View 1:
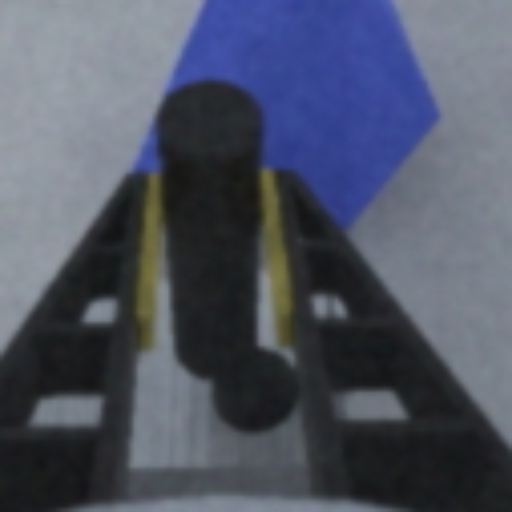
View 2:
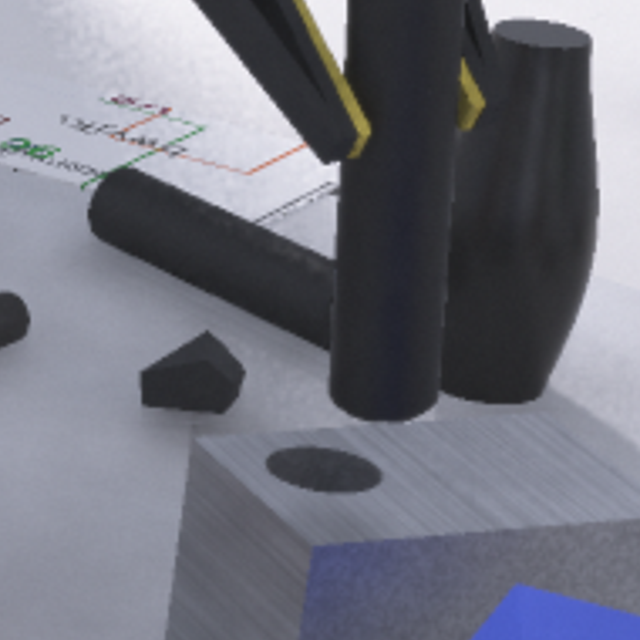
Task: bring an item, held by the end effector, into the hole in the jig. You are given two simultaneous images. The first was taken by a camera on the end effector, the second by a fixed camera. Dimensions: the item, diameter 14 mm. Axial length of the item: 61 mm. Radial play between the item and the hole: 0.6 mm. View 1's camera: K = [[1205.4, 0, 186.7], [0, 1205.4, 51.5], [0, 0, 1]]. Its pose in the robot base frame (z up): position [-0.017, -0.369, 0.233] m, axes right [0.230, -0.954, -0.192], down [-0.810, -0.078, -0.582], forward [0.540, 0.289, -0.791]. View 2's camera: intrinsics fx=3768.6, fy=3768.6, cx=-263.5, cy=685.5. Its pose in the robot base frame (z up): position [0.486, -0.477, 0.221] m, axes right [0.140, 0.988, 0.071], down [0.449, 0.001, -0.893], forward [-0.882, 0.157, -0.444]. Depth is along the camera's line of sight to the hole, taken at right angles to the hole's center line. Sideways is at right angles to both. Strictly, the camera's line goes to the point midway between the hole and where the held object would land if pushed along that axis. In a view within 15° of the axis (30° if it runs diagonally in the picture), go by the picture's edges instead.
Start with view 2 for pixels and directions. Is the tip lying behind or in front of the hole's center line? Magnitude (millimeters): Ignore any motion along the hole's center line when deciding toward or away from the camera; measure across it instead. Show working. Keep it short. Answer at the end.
View 2: tip at (383, 399), hole at (323, 469)
View 1: tip at (215, 345), hole at (254, 389)
Let g be the gap along the axis, d the offset away from view 2's camera, and s the offset to the right in view 2
s ≈ 6.1 mm
In view 2 it looks 10.0 mm out along the axis: 0.93 g + 0.38 d = 10.0
In view 1 it looks -3.3 mm across the axis (right is positive): -0.8 d - 0.6 s = -3.3
Solving: g = 10.9 mm, d = -0.4 mm
Answer: in front, 0.4 mm
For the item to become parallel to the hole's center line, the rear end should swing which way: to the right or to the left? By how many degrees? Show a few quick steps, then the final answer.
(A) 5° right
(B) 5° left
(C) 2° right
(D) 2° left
Tip at (383, 399)
50 mm back along its center line: (403, 42)
If it were straight, that would be at (443, 21)
The difference has a component of 36.1 px to the left
At about 8.31 px/mm, that's 36.1 / 8.31 = 4.3 mm
Its rear end leans asin(4.3 / 50) = 5° that way, so its tip points to the right
Answer: A
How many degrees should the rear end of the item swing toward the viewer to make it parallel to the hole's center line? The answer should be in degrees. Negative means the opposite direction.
-9
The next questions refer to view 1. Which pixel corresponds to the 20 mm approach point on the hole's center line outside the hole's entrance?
(236, 343)
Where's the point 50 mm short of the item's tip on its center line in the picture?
(211, 168)
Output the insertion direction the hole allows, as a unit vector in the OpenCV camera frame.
[0.19, 0.58, 0.79]
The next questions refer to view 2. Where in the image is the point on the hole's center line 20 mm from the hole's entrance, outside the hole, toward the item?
(345, 326)
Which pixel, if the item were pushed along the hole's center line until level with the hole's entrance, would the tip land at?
(370, 478)
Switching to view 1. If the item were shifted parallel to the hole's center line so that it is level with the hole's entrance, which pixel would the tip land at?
(226, 370)
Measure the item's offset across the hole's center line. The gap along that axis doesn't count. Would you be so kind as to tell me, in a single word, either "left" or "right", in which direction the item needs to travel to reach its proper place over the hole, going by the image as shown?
right
